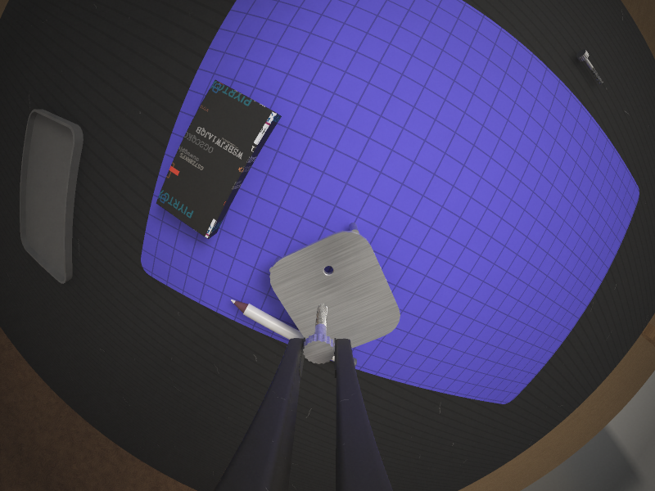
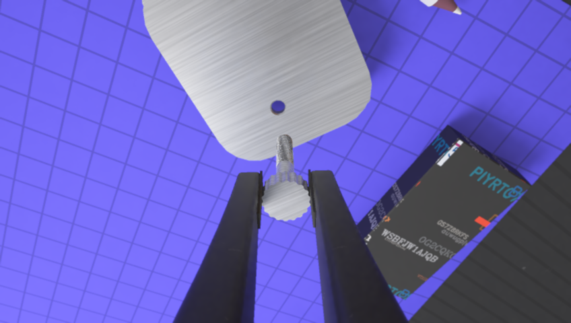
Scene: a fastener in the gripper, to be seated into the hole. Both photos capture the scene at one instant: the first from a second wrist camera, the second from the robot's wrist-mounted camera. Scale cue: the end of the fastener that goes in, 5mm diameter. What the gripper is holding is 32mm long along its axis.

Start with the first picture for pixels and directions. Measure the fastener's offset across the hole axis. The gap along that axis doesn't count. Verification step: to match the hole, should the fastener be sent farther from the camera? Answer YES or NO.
NO

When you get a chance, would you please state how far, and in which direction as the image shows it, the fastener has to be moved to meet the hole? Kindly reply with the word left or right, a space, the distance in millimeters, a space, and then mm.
right 1.8 mm
